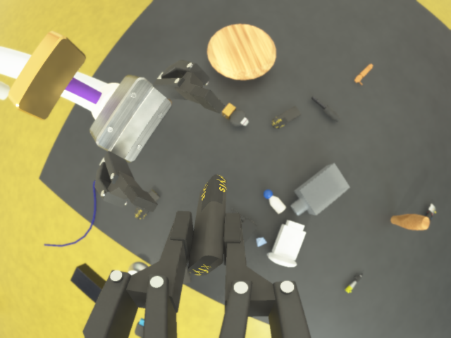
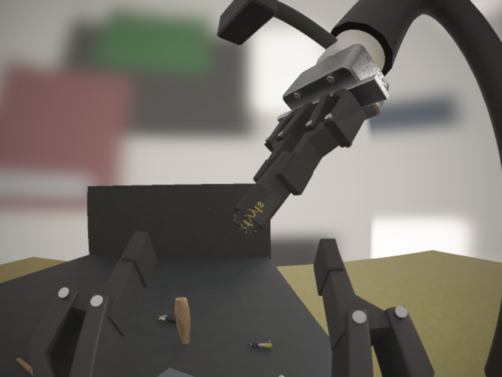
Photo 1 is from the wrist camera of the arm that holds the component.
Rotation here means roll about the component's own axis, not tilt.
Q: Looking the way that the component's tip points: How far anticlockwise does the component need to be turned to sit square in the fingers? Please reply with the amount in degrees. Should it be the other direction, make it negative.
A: 32
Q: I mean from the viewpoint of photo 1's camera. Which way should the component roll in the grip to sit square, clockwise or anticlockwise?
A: anticlockwise
